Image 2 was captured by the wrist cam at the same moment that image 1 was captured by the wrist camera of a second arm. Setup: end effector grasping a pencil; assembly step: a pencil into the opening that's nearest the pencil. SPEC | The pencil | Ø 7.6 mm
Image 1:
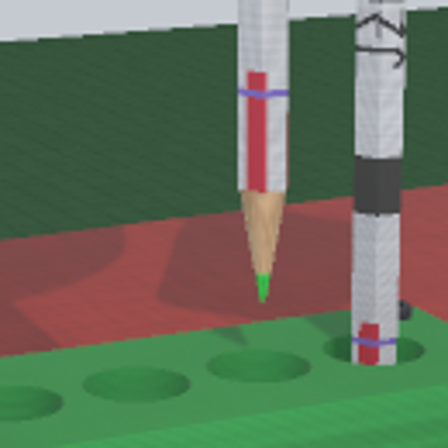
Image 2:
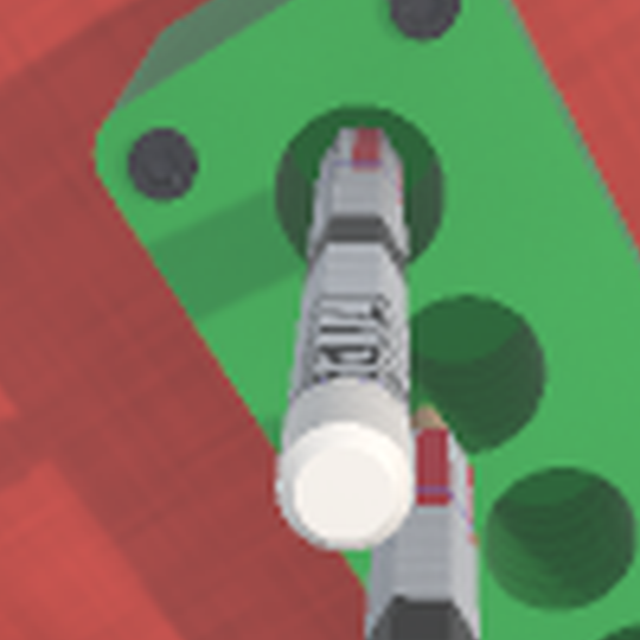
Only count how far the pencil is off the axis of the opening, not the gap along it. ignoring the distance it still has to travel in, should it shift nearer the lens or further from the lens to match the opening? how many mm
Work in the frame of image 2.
further from the lens, 0.8 mm

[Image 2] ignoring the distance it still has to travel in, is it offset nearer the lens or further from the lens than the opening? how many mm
nearer the lens, 0.8 mm

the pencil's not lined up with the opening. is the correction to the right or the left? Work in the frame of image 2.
to the right
